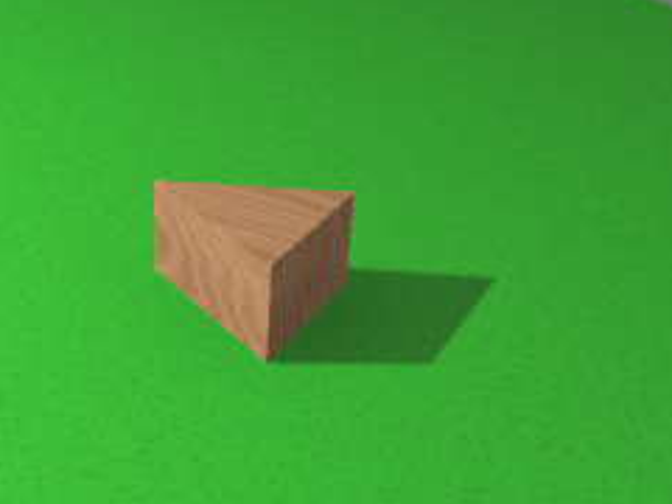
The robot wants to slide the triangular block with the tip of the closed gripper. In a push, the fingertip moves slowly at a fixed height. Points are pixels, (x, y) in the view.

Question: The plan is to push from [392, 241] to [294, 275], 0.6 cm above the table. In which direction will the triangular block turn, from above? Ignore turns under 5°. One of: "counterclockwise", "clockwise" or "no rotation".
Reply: clockwise
